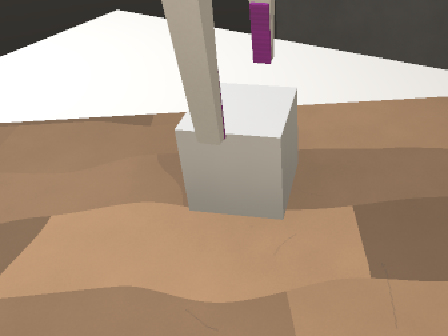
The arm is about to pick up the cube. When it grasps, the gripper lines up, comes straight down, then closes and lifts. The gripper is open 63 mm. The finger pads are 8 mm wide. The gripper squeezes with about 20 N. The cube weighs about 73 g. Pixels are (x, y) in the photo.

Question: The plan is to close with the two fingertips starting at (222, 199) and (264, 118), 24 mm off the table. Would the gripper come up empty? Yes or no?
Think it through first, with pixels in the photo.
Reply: Way in: clear.
The fingers overlap it by 19 mm from their tips.
Width at the pads: 43 mm
Once gripped, the pads press on it head-on.
Weight: about 73 g
Center of mass: (244, 148), 3 mm horizontally from the middle of where it's gripped
The pads can hold that.
Answer: No
